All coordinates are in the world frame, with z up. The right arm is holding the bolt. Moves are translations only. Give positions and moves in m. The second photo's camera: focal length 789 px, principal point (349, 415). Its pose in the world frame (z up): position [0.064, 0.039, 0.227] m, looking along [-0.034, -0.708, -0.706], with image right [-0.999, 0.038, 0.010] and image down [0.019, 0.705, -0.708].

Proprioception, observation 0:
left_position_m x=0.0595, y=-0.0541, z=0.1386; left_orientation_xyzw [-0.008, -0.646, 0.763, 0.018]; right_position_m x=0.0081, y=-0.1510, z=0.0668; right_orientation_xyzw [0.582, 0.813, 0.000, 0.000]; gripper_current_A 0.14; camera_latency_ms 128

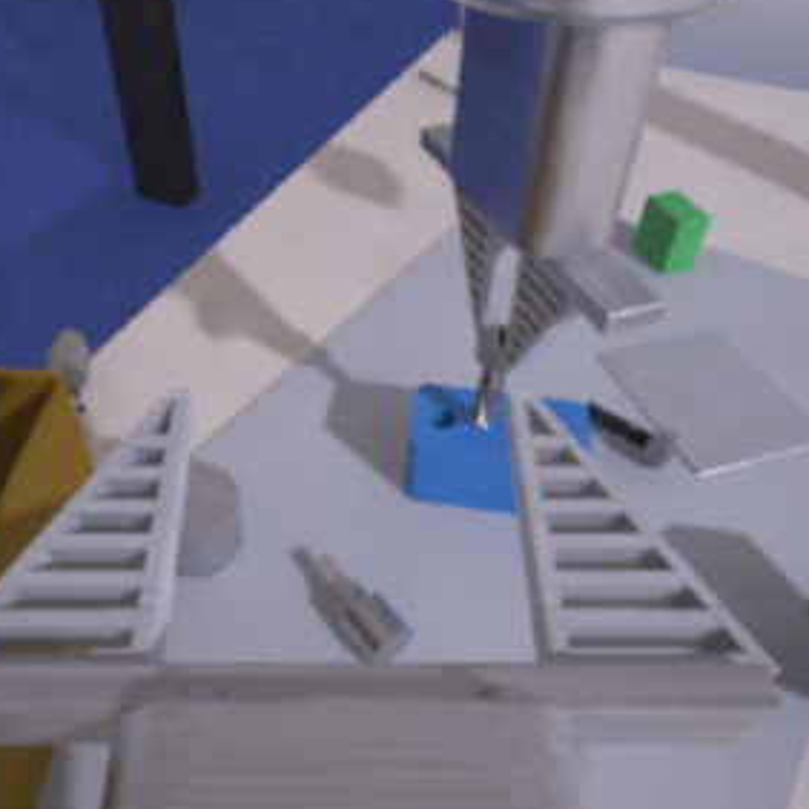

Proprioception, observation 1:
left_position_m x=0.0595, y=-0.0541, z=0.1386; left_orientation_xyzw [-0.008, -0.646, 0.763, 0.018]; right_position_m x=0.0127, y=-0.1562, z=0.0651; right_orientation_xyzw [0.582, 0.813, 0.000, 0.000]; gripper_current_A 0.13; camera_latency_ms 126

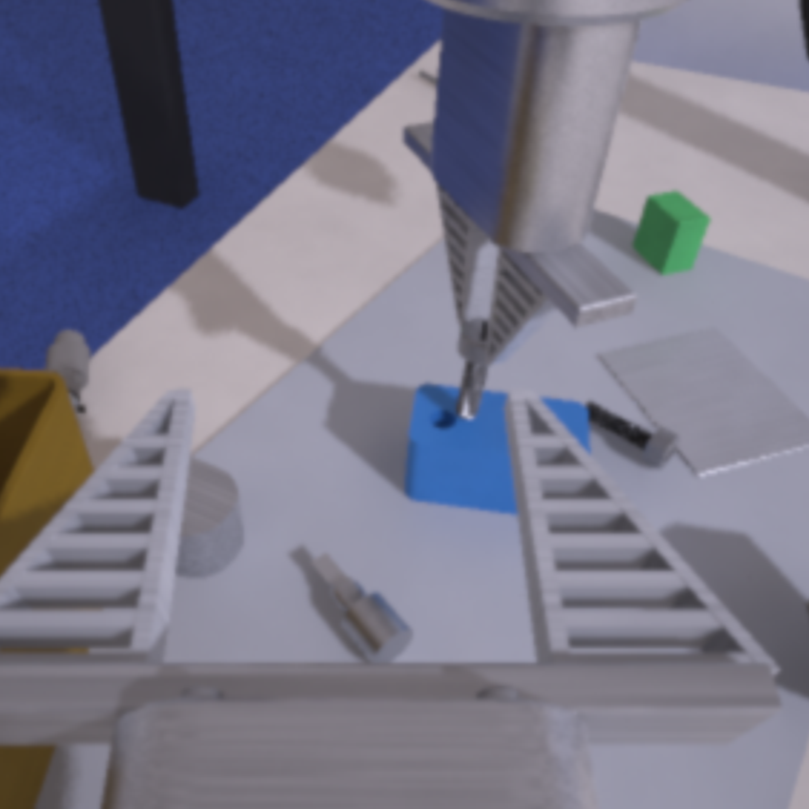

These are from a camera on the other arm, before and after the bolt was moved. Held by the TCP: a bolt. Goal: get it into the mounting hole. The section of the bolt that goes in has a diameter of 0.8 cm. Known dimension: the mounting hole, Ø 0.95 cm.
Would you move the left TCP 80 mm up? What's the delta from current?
x=0.0000, y=0.0000, z=0.0800
